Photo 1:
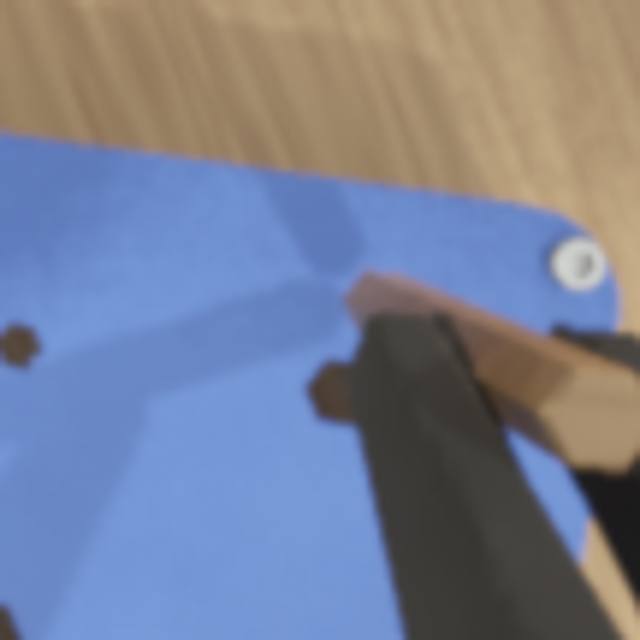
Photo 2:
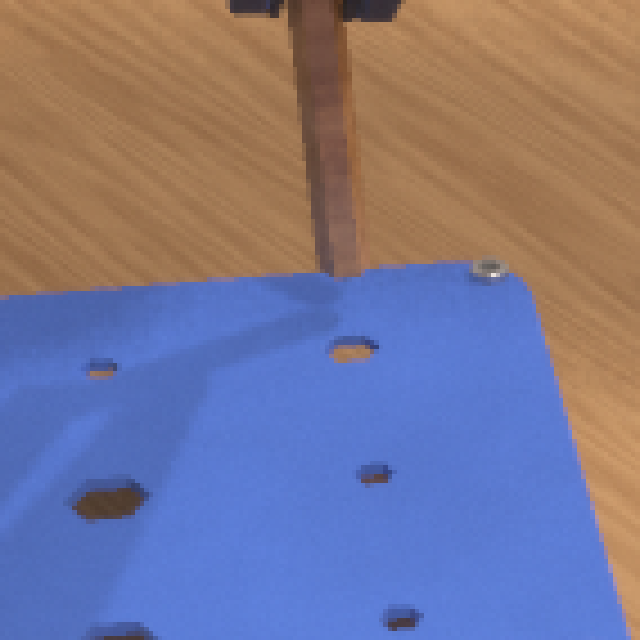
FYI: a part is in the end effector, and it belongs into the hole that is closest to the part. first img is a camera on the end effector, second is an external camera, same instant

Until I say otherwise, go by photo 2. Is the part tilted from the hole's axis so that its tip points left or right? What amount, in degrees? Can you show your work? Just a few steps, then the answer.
Tip at (344, 268)
30 mm back along its center line: (323, 78)
If it were straight, that would be at (329, 74)
The difference has a component of 6.4 px left
At about 7.46 px/mm, that's 6.4 / 7.46 = 0.9 mm
Its tail end leans asin(0.9 / 30) = 2° that way, so its tip points right
Answer: right, 2 deg

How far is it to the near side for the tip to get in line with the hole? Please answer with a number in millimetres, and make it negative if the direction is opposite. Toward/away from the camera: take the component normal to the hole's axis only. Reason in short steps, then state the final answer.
Photo 2: tip at (344, 268), hole at (350, 347)
Photo 1: tip at (377, 302), hole at (341, 392)
Let g be the gap along the axis, d the offset away from photo 2's camera, and s the offset to the right in photo 2
s ≈ 0.1 mm
In photo 2 it looks 11.2 mm out along the axis: 0.86 g + 0.51 d = 11.2
In photo 1 it looks -9.8 mm across the axis (down is positive): -0.94 d - 0.35 s = -9.8
Solving: g = 6.9 mm, d = 10.4 mm
Answer: +10.4

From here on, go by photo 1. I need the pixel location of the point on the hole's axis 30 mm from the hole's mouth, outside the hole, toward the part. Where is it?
(419, 440)

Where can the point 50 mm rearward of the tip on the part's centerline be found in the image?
(527, 381)

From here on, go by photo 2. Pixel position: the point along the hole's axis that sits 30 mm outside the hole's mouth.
(335, 156)

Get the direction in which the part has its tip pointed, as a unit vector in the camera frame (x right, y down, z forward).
[-0.01, 0.75, 0.66]

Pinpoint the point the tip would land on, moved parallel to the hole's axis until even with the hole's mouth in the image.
(348, 310)

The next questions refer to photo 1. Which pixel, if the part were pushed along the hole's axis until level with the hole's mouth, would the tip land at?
(361, 296)
